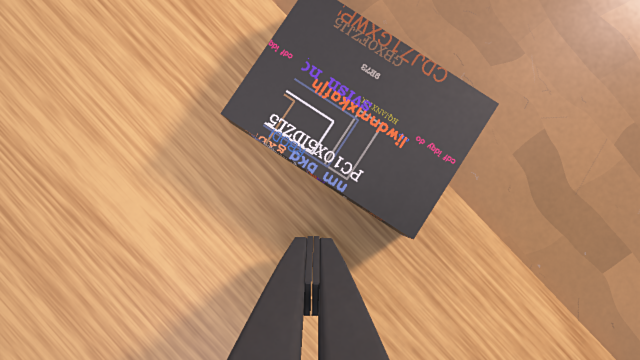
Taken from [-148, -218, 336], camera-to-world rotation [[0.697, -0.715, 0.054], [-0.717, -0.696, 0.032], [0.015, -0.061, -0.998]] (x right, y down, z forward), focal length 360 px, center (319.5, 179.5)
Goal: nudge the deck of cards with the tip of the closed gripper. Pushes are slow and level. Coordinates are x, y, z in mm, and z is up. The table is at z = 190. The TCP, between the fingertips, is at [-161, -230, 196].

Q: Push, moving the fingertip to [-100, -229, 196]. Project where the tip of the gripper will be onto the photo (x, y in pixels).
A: [421, 134]

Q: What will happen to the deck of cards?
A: It slides, and turns counterclockwise by about 45° (seen from above).

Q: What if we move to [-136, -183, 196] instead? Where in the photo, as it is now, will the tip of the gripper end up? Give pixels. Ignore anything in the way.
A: [271, 119]

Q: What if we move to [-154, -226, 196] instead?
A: [318, 229]

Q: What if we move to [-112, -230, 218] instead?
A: [416, 150]
